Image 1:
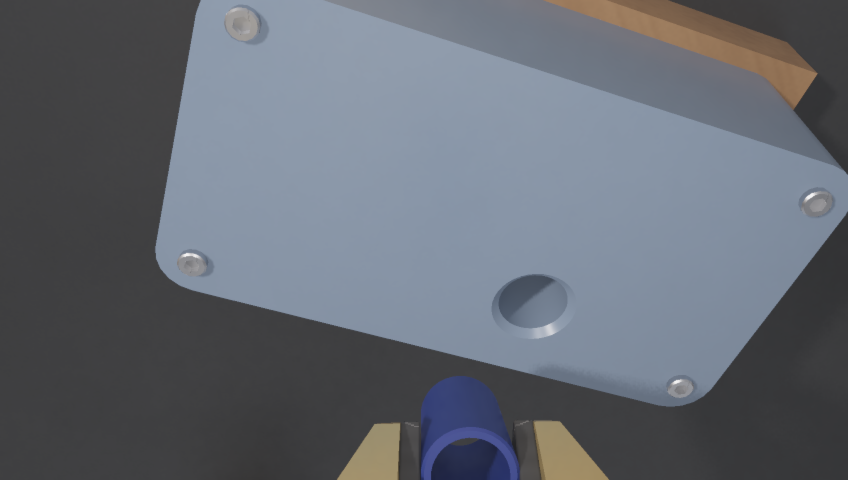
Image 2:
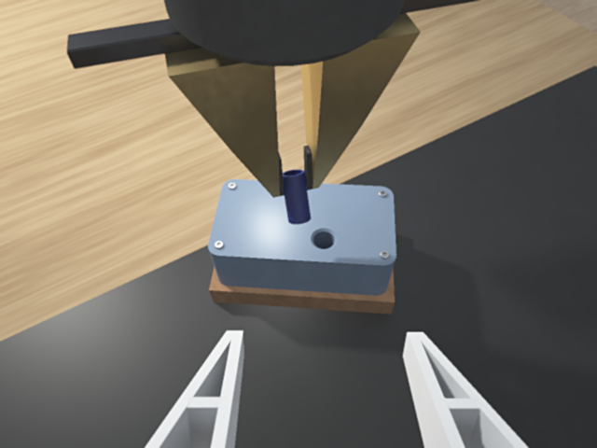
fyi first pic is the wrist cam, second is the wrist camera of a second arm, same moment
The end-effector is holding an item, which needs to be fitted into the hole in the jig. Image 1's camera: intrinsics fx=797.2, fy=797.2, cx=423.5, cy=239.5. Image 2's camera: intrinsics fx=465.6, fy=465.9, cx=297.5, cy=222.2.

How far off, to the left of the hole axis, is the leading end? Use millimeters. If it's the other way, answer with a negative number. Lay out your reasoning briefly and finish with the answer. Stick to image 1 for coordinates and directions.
Leading end at (460, 414), hole at (533, 307)
Gap along the axis ≈ 20.4 mm
Pushed straight in, it lands at (455, 311)
Its miss has a component of 78.9 px to the left
Scale that way ≈ 6.67 px/mm
Offset = 78.9 / 6.67 = 11.8 mm
Final answer: 11.8
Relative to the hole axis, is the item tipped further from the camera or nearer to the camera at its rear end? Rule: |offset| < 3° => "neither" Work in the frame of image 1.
Nearer
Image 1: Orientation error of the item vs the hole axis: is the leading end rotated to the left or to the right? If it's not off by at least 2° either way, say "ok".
Left
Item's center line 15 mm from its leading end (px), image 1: (466, 454)
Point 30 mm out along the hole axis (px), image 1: (562, 470)
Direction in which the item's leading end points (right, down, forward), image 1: [0.00, -0.07, 1.00]
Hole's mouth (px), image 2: (323, 238)
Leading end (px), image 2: (299, 219)
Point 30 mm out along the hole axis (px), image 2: (325, 199)
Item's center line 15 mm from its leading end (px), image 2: (294, 187)
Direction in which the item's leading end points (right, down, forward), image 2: [0.14, 0.91, 0.38]
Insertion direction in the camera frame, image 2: [0.02, 0.60, 0.80]
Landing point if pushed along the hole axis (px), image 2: (300, 245)
